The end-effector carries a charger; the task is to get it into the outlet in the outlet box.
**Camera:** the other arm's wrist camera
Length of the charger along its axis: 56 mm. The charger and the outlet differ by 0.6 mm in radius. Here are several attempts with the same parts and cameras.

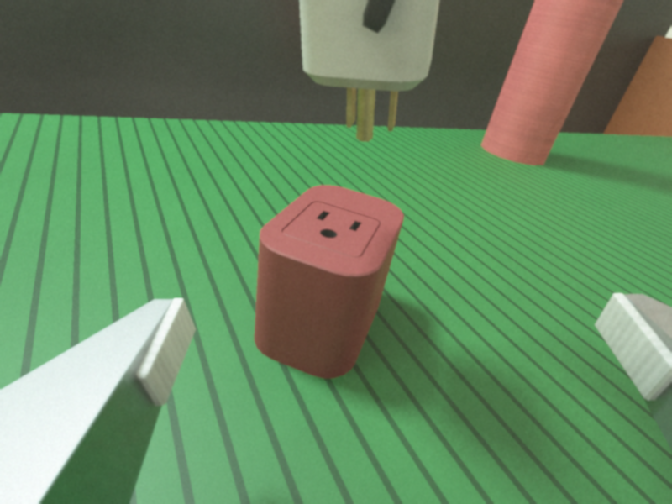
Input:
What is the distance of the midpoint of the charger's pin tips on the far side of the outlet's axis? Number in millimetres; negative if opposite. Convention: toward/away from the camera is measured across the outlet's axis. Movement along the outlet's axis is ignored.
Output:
-1.9
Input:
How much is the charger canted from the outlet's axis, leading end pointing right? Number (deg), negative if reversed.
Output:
8.6
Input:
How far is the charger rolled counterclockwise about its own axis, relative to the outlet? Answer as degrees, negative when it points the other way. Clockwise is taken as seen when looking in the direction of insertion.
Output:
6.3
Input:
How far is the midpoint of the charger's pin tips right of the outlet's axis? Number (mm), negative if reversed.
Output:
5.0
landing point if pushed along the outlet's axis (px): (347, 231)
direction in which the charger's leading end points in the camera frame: [-0.02, 0.79, 0.62]

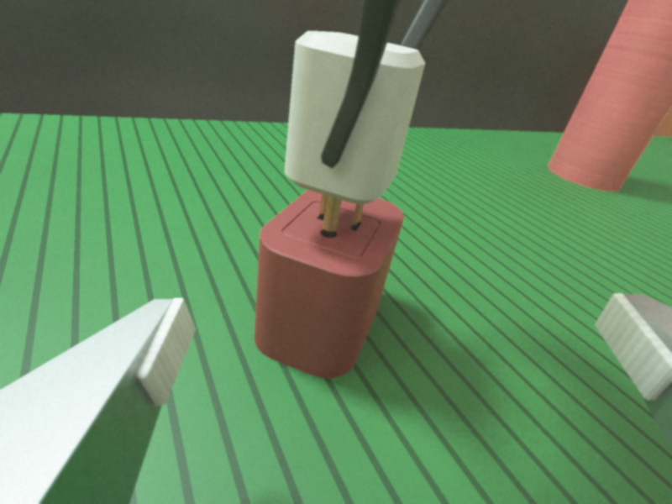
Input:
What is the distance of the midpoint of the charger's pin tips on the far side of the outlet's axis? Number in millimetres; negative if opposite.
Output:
0.0
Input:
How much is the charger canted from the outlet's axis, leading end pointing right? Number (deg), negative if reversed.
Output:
0.0
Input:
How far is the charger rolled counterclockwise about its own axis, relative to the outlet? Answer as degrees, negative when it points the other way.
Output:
0.0
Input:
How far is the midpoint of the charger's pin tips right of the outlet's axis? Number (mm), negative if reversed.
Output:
0.0
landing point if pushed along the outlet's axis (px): (334, 226)
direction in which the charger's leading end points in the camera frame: [-0.18, 0.82, 0.54]

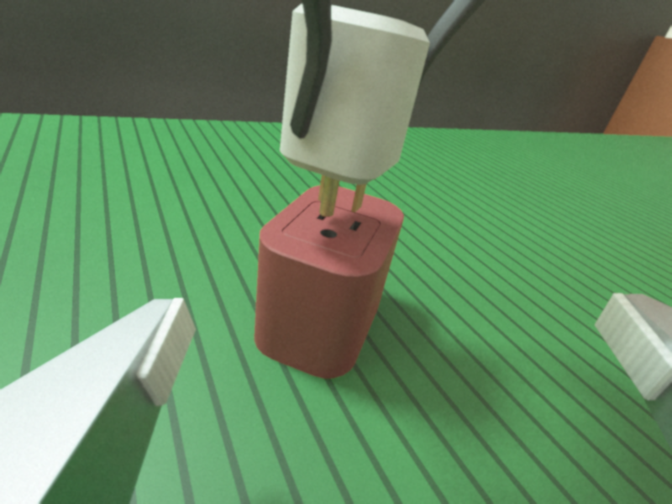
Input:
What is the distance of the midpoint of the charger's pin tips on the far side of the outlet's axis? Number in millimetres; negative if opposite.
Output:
-1.8
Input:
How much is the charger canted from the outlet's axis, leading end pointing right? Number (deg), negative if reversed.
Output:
-0.5
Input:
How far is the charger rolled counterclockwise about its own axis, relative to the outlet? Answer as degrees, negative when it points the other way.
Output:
-4.7
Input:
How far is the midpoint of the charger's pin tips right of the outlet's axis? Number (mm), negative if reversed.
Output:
-1.3
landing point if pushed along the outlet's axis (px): (330, 228)
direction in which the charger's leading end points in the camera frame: [-0.19, 0.84, 0.50]

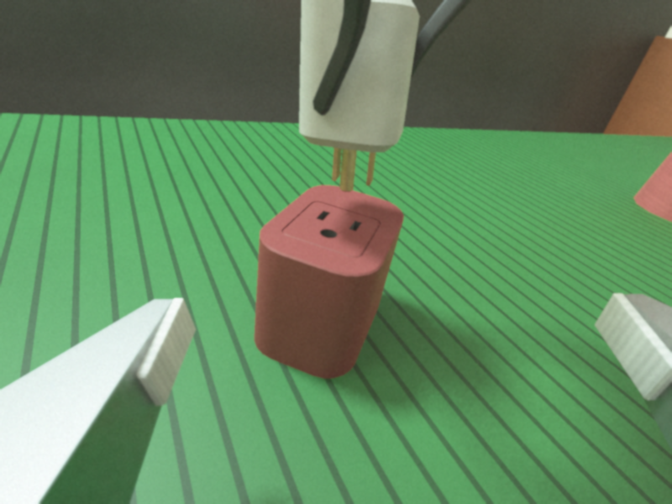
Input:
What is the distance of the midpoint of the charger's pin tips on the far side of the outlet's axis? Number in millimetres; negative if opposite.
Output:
9.7
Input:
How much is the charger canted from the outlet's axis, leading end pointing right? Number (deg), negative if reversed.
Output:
5.6
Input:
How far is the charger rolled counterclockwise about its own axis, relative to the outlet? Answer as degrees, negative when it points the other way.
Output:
5.9
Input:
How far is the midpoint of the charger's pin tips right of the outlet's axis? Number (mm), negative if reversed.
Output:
2.7
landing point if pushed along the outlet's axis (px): (343, 215)
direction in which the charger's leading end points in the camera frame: [-0.08, 0.88, 0.47]

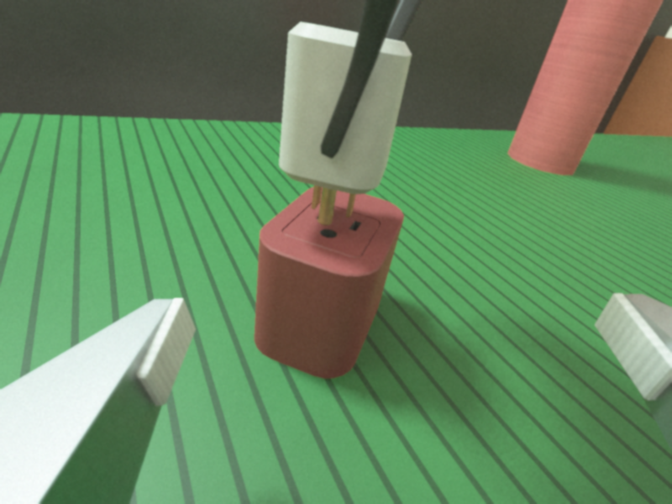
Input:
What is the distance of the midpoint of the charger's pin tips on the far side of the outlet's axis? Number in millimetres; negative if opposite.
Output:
0.8
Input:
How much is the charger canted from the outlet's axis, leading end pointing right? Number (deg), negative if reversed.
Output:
0.6
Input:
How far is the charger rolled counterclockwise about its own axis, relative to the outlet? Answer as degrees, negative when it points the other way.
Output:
6.7
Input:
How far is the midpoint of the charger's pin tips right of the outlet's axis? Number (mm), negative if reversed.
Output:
-2.6
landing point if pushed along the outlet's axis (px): (327, 224)
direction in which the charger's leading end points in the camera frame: [-0.17, 0.84, 0.51]

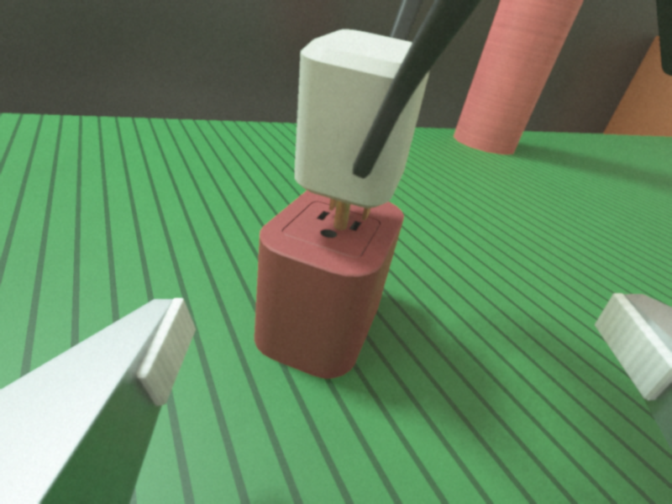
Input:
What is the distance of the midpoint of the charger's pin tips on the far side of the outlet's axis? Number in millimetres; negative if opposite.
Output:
3.5
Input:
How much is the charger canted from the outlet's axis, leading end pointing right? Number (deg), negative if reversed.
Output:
1.7
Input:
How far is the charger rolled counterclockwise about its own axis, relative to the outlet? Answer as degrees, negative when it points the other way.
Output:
1.7
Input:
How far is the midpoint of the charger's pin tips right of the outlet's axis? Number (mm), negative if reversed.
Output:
3.3
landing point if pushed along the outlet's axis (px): (344, 223)
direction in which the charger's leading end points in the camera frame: [-0.14, 0.77, 0.63]

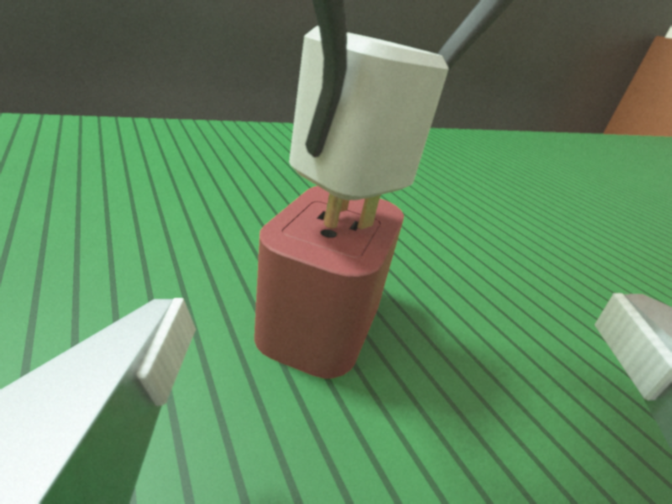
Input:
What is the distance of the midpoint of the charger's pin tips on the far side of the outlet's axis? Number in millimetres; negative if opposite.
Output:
-0.6
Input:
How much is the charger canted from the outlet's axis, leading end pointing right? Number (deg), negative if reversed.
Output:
-1.4
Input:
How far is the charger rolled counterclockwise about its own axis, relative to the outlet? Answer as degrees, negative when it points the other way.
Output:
-26.2
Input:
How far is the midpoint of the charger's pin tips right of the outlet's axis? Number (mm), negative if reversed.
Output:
2.5
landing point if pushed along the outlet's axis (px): (341, 228)
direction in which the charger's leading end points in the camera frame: [-0.20, 0.83, 0.51]

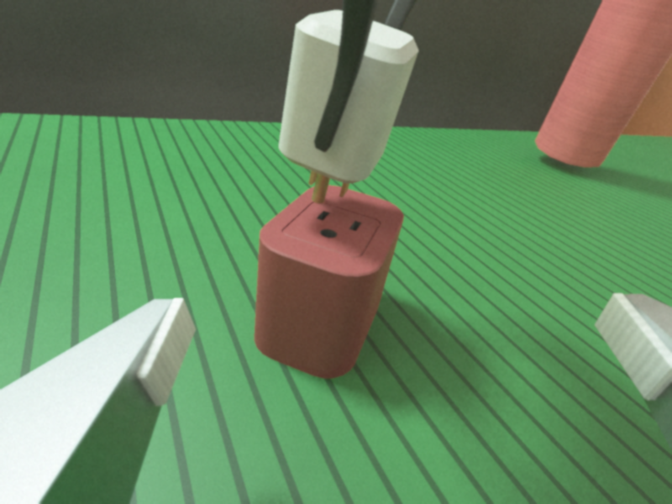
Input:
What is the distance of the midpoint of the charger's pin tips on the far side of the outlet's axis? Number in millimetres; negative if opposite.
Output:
13.8
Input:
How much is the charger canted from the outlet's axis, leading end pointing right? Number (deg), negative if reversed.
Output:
-4.8
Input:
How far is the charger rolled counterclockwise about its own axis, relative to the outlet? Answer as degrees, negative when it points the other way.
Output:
2.1
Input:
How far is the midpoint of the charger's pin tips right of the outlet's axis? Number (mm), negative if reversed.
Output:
-5.9
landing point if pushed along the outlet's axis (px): (321, 206)
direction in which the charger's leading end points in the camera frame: [-0.25, 0.73, 0.63]
